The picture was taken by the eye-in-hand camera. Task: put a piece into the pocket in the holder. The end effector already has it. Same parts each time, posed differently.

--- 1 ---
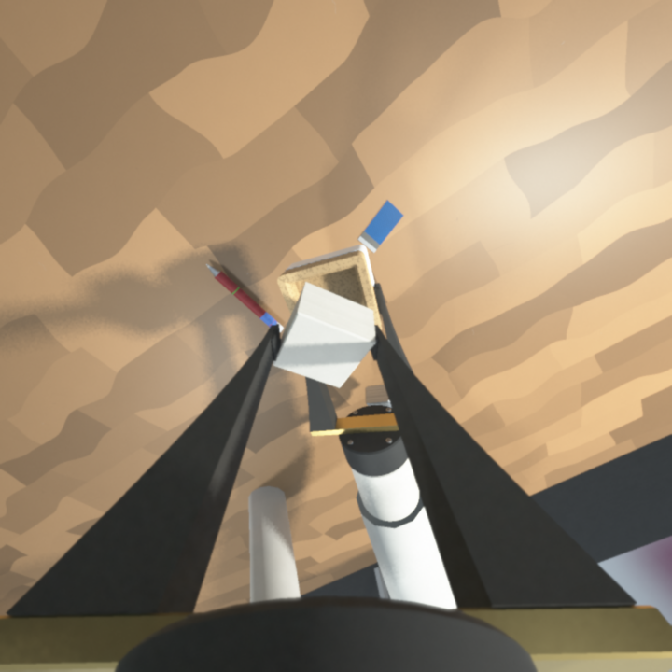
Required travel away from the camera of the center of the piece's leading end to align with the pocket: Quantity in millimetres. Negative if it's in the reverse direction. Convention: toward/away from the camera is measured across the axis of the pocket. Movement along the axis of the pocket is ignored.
-0.1
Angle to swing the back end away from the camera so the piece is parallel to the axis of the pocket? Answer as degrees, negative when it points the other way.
-7

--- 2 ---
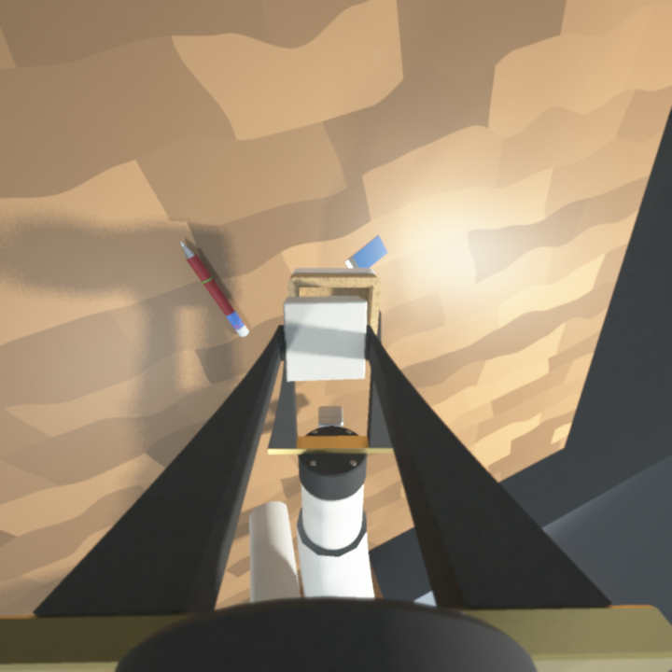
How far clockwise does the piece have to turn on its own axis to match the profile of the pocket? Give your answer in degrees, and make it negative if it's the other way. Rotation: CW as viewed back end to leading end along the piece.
0
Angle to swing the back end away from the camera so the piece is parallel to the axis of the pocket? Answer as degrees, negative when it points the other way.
+12

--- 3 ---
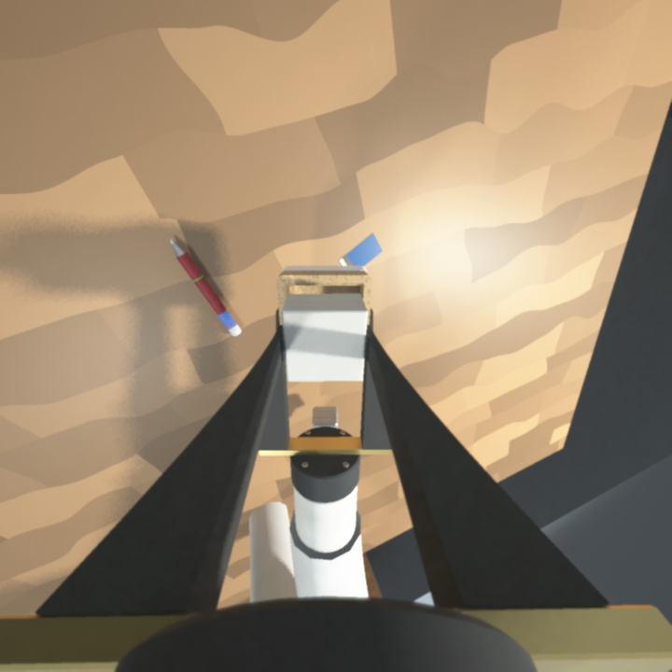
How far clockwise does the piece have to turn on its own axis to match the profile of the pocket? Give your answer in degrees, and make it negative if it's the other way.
0
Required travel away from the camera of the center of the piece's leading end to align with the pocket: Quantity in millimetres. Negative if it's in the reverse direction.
0.0
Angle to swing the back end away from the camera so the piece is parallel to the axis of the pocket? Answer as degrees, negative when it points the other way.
0

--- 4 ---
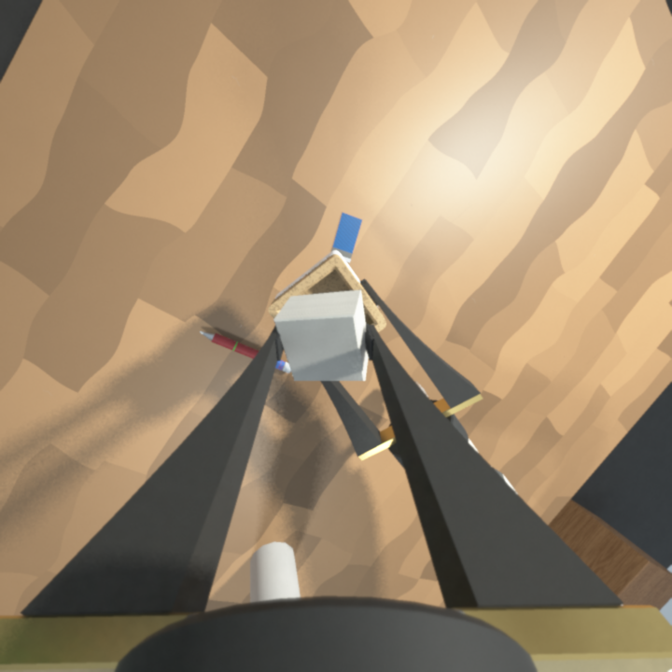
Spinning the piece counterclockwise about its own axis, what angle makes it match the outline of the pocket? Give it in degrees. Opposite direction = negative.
+27
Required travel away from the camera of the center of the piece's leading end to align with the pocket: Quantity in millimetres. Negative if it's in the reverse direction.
+1.3
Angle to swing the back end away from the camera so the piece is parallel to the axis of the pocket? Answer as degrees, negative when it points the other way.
-9

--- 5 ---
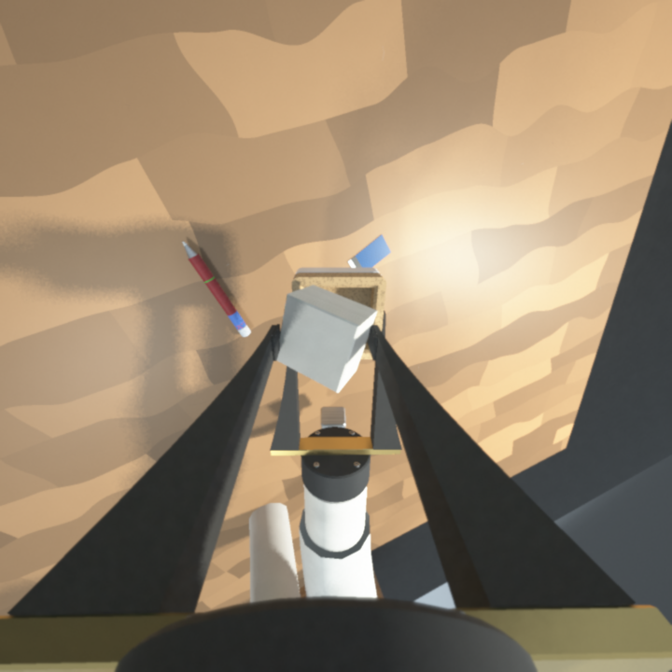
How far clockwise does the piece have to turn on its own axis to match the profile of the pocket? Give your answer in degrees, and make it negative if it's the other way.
-14
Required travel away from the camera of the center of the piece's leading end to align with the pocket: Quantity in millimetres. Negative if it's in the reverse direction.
+1.0
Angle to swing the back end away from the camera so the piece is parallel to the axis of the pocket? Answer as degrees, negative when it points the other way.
+8
